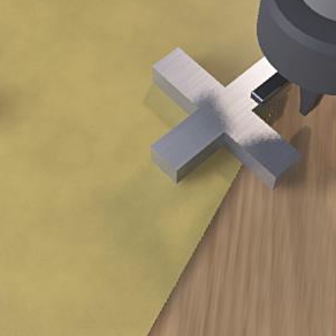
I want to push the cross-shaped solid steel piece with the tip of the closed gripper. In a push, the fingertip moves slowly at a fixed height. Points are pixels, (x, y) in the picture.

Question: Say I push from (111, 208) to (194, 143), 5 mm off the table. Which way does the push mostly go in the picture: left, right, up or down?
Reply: right

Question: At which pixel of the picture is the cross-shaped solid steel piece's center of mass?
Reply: (224, 116)

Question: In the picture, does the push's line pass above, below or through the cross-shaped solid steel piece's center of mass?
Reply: Through it

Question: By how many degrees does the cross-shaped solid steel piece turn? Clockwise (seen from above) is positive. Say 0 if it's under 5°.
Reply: 0
